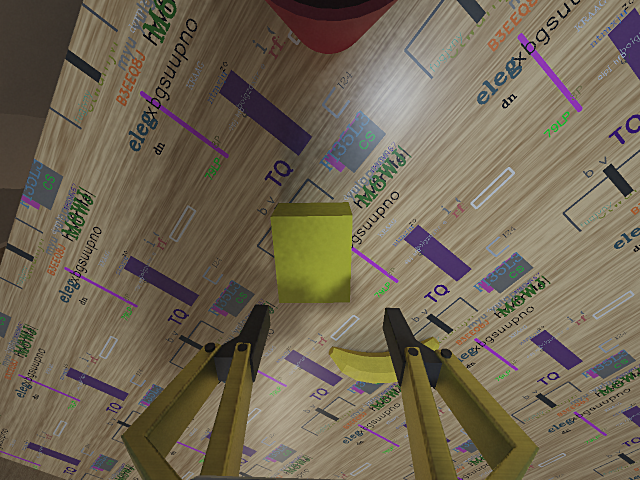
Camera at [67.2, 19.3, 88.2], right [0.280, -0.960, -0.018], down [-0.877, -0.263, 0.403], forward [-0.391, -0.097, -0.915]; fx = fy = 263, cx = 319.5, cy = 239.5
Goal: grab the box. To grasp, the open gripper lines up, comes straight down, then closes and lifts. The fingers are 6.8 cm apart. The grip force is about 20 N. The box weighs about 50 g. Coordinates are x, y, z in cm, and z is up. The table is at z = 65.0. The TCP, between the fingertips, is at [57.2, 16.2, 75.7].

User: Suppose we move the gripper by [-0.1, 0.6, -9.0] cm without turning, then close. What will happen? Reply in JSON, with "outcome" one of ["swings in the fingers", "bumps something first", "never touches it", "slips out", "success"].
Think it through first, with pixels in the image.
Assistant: Open fingertips: [282, 249] and [356, 250]
Their height above the table: 1.7 cm
Way in: a finger hits the box at [278, 268].
Answer: {"outcome": "bumps something first"}
